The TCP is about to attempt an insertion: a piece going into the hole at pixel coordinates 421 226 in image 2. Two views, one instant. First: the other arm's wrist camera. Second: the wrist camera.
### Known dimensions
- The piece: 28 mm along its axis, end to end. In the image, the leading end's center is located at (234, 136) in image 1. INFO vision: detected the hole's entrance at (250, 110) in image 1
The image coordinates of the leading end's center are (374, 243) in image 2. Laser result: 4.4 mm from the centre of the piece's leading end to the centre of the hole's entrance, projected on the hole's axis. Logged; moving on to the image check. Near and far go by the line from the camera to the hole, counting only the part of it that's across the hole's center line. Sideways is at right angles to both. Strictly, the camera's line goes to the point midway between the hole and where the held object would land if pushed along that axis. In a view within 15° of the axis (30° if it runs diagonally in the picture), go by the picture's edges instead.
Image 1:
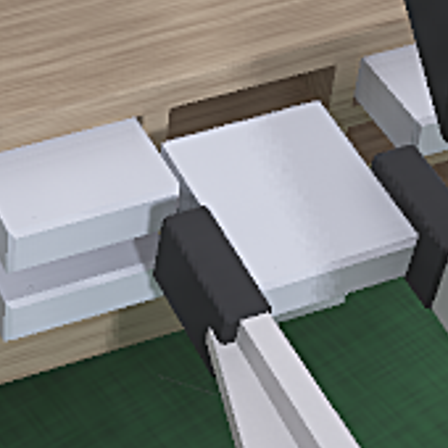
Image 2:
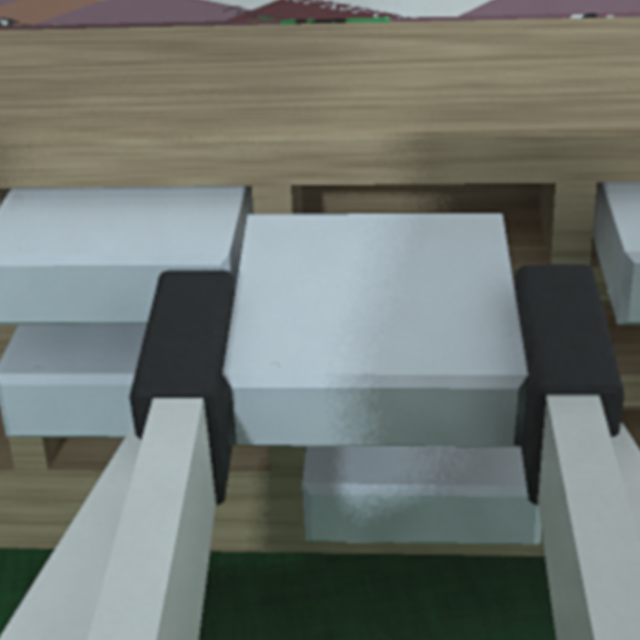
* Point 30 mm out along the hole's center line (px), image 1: (354, 249)
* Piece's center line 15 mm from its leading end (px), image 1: (284, 211)
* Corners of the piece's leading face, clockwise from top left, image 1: (163, 142), (310, 102), (302, 131), (157, 172)
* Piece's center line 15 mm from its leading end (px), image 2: (374, 326)
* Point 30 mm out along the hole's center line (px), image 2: (426, 379)
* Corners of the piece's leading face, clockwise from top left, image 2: (256, 217), (492, 216), (489, 269), (260, 269)
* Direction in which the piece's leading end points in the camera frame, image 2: [0.05, -0.57, 0.82]
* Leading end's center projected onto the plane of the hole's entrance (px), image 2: (374, 224)
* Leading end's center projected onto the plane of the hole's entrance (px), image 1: (220, 117)

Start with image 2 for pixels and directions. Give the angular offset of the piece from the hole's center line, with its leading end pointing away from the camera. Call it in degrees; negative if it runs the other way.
-5

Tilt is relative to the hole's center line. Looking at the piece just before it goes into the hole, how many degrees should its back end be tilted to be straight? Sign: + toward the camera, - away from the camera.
+5°

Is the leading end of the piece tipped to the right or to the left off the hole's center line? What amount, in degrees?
1 deg left

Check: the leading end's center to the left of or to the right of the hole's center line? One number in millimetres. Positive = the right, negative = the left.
-5.2

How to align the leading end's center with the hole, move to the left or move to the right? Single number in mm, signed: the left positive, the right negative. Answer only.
-5.2

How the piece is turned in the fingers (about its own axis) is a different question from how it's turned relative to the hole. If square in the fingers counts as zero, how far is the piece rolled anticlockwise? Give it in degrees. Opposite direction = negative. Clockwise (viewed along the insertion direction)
-1
